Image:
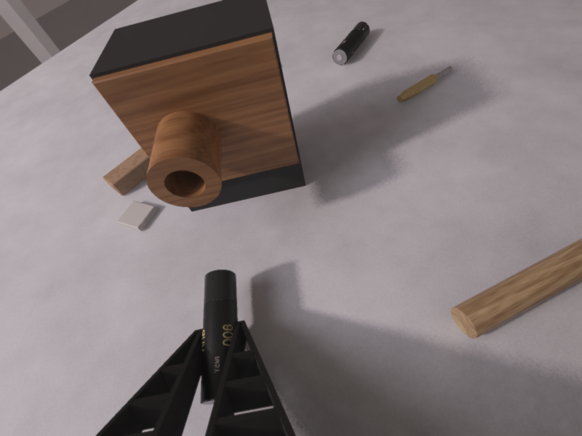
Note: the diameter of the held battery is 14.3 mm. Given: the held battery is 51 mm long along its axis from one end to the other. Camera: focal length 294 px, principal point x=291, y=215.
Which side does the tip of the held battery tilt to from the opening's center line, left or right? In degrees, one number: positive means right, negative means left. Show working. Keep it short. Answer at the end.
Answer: Tip at x=220, y=276
30 mm back along its center line: x=220, y=343
If it were straight, that would be at x=220, y=343
The difference has a component of 0.4 px right
At about 2.55 px/mm, that's 0.4 / 2.55 = 0.2 mm
Its rear end leans asin(0.2 / 30) = 0° that way
Answer: 0
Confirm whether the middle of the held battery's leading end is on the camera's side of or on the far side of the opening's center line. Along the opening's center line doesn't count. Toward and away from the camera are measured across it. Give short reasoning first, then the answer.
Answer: Tip at x=220, y=276, opening at x=185, y=184
Gap along the axis ≈ 23.2 mm
Pushed straight in, it lands at x=220, y=235
Its miss has a component of 48.0 px away from the camera
Scale that way ≈ 1.36 px/mm
Offset = 48.0 / 1.36 = 35.3 mm
Answer: far side
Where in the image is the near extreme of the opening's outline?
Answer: x=184, y=170
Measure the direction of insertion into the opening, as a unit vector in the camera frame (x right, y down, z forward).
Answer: [-0.14, -0.78, 0.60]
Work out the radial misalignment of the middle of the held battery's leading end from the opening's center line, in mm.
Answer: 39.0 mm
